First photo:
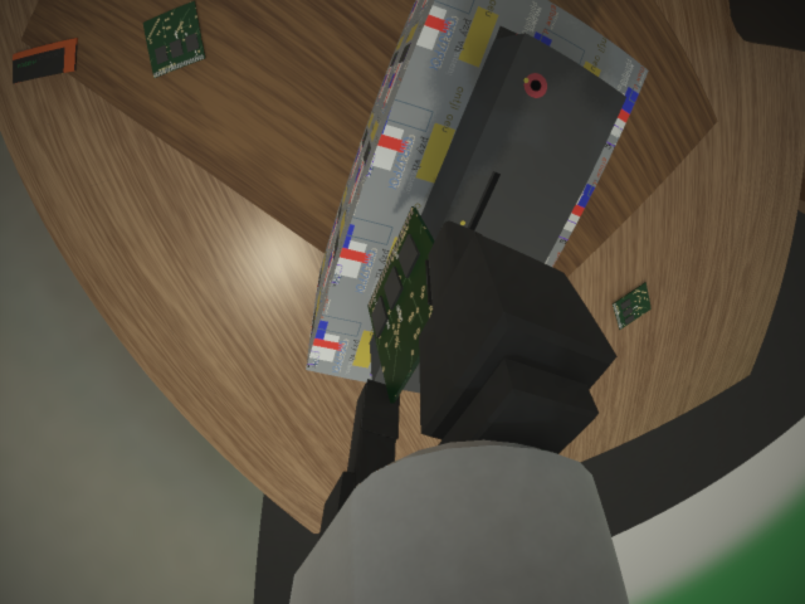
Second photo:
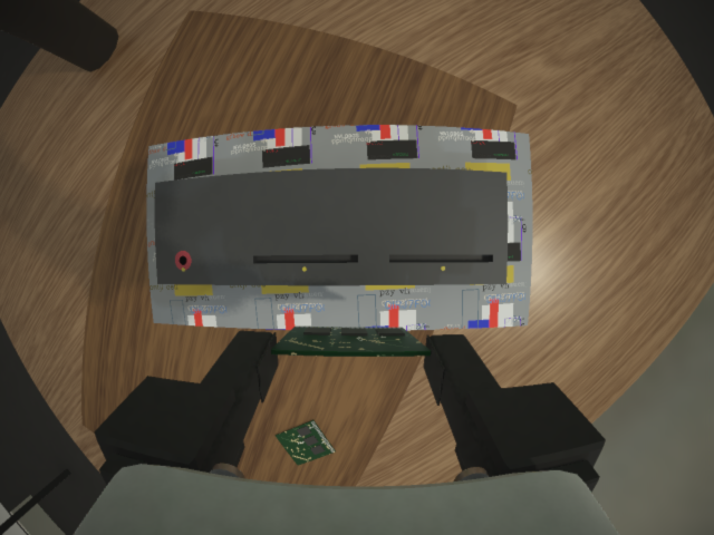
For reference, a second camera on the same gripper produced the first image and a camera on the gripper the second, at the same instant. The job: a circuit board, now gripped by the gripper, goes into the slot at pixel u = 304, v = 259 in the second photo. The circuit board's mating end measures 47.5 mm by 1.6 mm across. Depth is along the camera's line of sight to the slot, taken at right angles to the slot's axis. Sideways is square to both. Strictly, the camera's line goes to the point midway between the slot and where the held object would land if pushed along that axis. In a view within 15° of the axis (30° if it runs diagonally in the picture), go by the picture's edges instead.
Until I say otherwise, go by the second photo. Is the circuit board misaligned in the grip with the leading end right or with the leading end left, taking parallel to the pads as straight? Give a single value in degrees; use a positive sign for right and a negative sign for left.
-2
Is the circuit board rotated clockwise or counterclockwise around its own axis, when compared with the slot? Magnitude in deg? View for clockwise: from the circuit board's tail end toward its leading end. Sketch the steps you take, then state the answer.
Across its leading end, its midline runs from [295, 327] to [401, 328]
Matched to the slot, that would run from [295, 328] to [401, 327]
So it's rolled about 1° clockwise
Answer: 1° clockwise
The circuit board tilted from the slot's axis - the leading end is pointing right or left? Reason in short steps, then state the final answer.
Leading end at [348, 328]
50 mm back along its center line: [351, 353]
If it were straight, that would be at [339, 374]
The difference has a component of 12.1 px right
At about 3.36 px/mm, that's 12.1 / 3.36 = 3.6 mm
Its tail end leans asin(3.6 / 50) = 4° that way, so its leading end points left
Answer: Left
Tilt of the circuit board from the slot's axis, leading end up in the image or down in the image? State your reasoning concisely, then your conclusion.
Leading end at [348, 328]
50 mm back along its center line: [351, 353]
If it were straight, that would be at [339, 374]
The difference has a component of 20.8 px up in the image
At about 3.08 px/mm, that's 20.8 / 3.08 = 6.8 mm
Its tail end leans asin(6.8 / 50) = 8° that way, so its leading end points down in the image
Answer: Down
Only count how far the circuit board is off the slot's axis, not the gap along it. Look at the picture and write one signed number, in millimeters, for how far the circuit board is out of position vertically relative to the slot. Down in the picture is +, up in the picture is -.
+29.8 mm
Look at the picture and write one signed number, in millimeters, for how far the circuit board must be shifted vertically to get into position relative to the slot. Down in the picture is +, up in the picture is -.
-29.8 mm
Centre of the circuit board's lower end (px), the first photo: [389, 259]
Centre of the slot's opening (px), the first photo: [472, 226]
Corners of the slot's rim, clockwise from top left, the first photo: [493, 170], [500, 174], [452, 277], [445, 274]
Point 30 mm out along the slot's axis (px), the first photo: [495, 258]
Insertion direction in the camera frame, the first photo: [-0.11, -0.54, 0.83]
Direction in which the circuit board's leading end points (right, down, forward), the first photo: [-0.21, -0.62, 0.75]
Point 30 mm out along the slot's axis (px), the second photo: [289, 265]
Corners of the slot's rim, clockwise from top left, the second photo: [253, 255], [358, 254], [358, 262], [253, 263]
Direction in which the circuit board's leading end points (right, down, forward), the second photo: [-0.04, 0.03, 1.00]
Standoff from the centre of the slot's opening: 9.7 mm
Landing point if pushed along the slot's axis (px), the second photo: [349, 322]
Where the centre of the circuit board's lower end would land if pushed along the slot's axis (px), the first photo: [387, 248]
